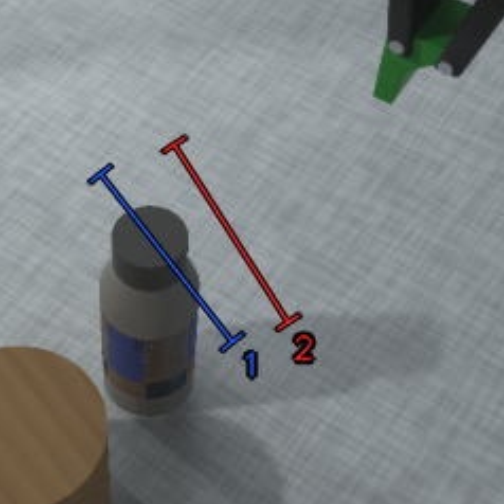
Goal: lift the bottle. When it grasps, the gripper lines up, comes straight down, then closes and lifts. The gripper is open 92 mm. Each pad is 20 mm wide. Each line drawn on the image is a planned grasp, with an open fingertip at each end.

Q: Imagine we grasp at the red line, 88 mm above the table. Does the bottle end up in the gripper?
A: No
